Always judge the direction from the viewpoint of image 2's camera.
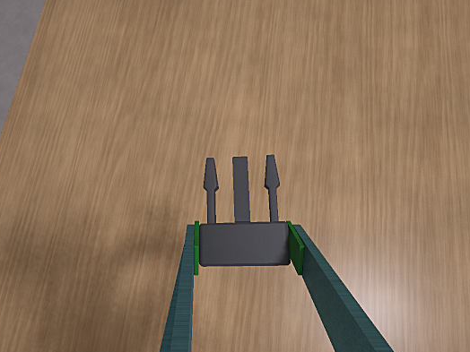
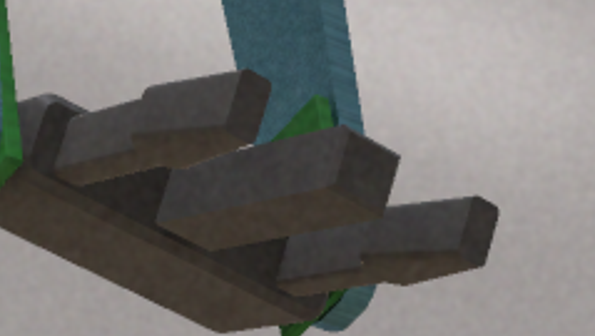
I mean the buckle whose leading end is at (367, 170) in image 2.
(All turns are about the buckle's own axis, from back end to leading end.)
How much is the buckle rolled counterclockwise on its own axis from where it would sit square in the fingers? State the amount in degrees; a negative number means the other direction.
-8
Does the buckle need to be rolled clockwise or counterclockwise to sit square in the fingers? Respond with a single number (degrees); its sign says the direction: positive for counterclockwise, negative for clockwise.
8
